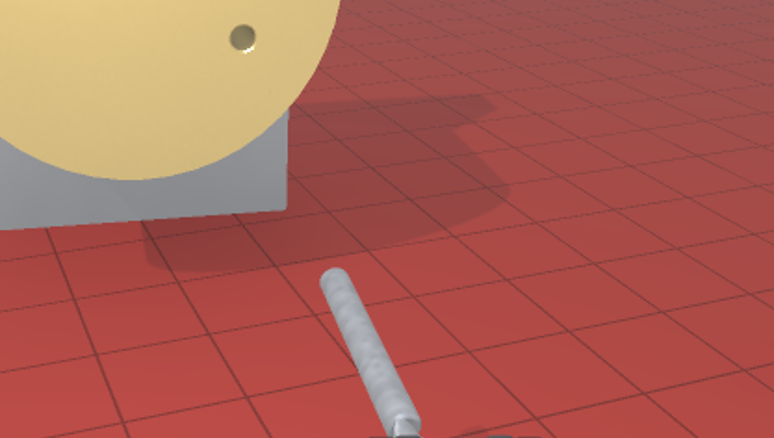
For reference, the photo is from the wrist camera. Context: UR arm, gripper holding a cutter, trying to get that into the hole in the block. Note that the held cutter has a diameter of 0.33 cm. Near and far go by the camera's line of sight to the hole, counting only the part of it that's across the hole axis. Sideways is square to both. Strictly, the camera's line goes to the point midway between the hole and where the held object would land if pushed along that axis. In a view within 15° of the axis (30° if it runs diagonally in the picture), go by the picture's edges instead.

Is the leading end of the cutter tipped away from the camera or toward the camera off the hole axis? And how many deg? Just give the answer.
toward, 2°
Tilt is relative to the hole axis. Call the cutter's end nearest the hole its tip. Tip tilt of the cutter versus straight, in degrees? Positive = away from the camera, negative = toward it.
-2°
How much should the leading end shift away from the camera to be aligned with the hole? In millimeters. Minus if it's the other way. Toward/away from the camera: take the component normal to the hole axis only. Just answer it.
-9.8
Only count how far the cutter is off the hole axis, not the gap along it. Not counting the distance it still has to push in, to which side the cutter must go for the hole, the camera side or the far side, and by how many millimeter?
To the camera side, 9.8 mm.
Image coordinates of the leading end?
(333, 279)
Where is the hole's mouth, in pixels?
(243, 38)
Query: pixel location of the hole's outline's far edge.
(249, 49)
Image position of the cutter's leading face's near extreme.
(327, 268)
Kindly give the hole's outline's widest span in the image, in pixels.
25 px
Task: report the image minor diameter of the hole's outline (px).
24 px
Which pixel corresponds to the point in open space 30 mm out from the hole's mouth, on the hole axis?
(280, 97)
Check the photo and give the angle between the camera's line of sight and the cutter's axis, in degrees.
34°
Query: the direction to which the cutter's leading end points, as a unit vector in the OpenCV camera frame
[-0.17, -0.53, 0.83]
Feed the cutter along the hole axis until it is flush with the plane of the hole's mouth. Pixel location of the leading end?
(244, 105)
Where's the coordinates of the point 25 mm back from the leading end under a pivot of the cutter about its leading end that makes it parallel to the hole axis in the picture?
(400, 409)
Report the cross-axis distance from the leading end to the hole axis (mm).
11.1 mm
